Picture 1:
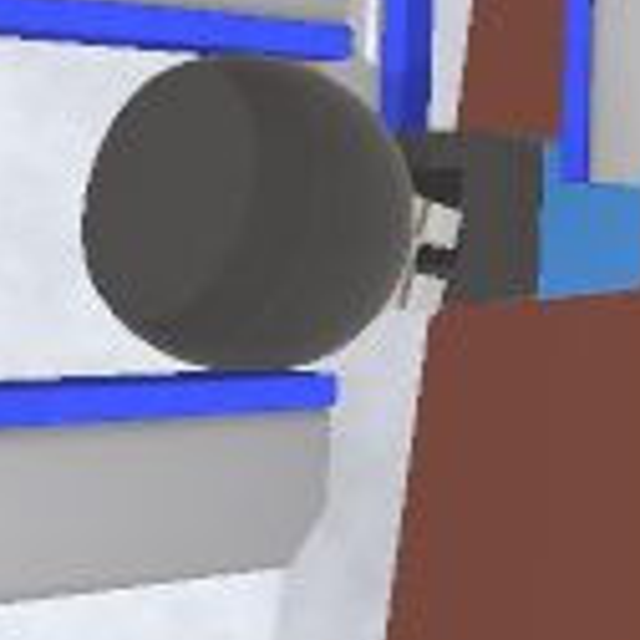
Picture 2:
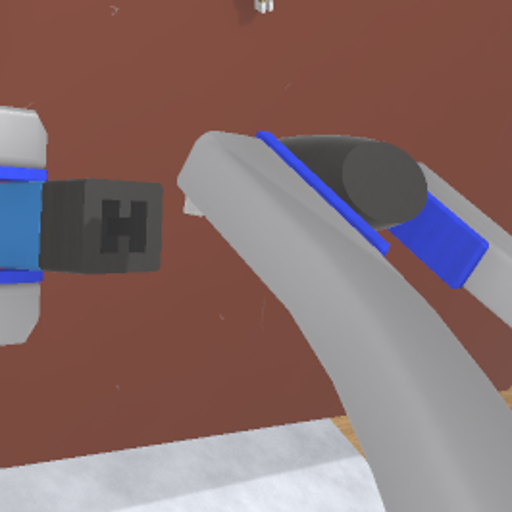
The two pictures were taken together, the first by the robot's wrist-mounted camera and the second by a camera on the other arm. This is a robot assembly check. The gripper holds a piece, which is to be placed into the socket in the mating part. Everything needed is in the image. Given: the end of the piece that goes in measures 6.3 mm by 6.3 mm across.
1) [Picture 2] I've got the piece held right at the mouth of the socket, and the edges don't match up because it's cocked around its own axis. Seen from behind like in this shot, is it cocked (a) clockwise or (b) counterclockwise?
a

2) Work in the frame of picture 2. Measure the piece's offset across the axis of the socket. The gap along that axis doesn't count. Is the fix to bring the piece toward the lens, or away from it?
Toward the lens, 2.6 mm.

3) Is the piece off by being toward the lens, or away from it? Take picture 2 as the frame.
Away from the lens, 2.6 mm.

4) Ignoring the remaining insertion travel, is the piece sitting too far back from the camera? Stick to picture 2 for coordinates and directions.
Yes.

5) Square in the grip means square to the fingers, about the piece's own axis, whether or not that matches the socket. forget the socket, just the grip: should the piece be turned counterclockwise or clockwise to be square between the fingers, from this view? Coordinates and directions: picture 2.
counterclockwise

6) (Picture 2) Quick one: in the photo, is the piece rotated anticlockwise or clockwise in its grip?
It's rotated clockwise in its grip.

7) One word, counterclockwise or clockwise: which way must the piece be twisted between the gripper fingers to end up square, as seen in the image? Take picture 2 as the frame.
counterclockwise

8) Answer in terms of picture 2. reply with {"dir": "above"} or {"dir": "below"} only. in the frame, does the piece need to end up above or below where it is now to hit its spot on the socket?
{"dir": "below"}

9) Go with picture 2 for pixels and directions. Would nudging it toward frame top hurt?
Yes

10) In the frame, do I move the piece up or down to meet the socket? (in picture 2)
down

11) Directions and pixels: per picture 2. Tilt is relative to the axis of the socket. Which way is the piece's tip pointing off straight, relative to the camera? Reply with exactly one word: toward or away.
away

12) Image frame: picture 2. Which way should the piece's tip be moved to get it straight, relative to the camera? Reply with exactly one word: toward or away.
toward

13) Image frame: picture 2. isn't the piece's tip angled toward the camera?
no
